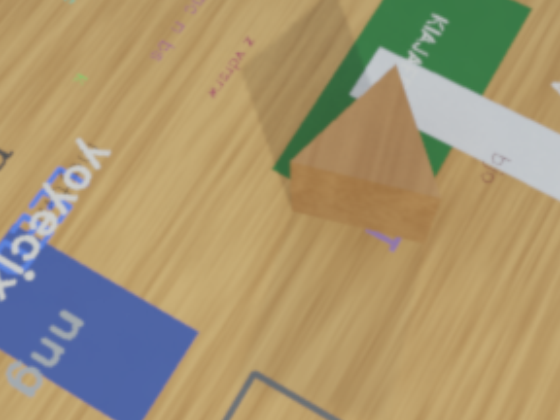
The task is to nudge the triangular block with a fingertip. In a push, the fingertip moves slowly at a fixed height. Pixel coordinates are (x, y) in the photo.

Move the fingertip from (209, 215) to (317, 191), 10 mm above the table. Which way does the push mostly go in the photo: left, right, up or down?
right

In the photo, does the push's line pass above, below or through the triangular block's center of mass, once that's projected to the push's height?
Through it

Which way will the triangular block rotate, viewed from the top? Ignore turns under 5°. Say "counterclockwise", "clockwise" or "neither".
neither
